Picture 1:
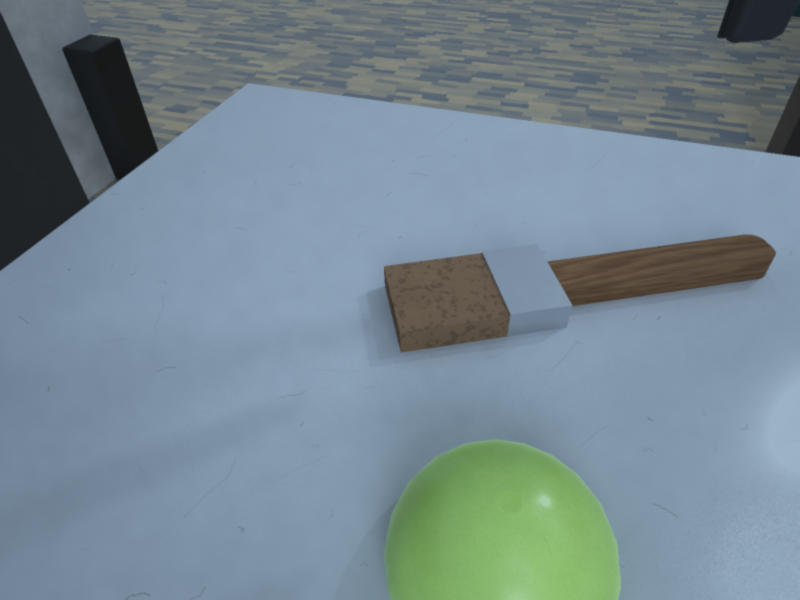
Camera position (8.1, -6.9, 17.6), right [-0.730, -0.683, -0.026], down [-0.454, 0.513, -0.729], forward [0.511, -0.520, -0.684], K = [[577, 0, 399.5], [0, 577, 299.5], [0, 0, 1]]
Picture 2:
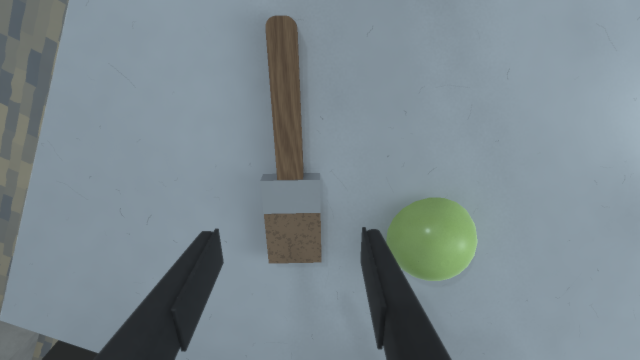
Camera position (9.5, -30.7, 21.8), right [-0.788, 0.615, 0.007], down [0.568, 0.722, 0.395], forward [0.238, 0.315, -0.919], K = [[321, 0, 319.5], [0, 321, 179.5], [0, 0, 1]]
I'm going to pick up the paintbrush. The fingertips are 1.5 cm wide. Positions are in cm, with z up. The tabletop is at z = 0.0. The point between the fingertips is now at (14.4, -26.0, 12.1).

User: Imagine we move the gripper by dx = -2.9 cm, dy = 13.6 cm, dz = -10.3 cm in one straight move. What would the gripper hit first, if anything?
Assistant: The dome

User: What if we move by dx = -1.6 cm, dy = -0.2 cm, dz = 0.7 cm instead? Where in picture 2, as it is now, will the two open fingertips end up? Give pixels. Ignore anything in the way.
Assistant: (246, 228) and (399, 227)

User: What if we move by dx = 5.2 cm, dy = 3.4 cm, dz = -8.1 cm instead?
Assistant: (234, 248) and (310, 248)

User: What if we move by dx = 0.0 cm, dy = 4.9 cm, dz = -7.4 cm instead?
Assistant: (311, 228) and (392, 228)

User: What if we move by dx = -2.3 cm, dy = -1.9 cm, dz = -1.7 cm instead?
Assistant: (240, 152) and (375, 151)

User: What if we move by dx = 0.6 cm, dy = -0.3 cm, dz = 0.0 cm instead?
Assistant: (203, 249) and (342, 247)

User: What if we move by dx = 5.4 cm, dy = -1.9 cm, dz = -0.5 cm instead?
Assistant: (92, 276) and (219, 275)
